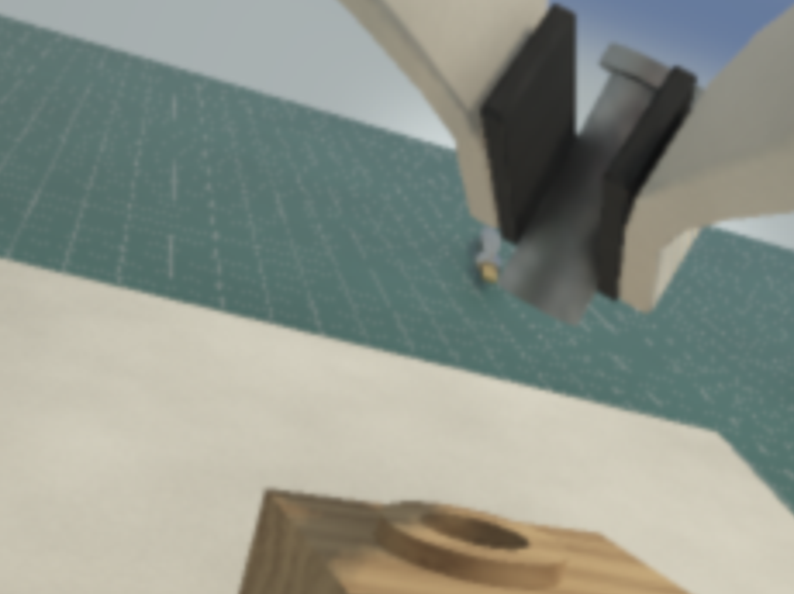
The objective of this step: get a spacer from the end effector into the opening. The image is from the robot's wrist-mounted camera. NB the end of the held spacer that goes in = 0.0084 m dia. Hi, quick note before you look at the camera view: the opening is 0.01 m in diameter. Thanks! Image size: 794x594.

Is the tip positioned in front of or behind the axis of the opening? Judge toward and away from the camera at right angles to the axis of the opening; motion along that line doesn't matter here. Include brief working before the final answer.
Tip at [537, 303], opening at [475, 531]
Gap along the axis ≈ 20.5 mm
Pushed straight in, it lands at [482, 523]
Its miss has a component of 9.1 px away from the viewer
Scale that way ≈ 2.55 px/mm
Offset = 9.1 / 2.55 = 3.6 mm
=> behind

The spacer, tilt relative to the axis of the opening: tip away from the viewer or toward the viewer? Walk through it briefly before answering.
If it were straight, the spacer would be seen about 88° from end-on
It's seen about 85° from end-on
Its rear end leans 88 - 85 = 3° toward the viewer, so its tip points away from the viewer
=> away
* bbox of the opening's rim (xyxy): [419, 513, 530, 550]
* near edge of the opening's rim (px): [471, 544]
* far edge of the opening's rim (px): [478, 518]
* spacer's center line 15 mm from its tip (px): [616, 160]
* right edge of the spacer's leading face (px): [577, 325]
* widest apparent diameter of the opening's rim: 113 px
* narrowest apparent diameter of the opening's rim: 26 px
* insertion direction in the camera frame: [-0.24, 0.97, -0.04]
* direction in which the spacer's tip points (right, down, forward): [-0.48, 0.88, 0.01]
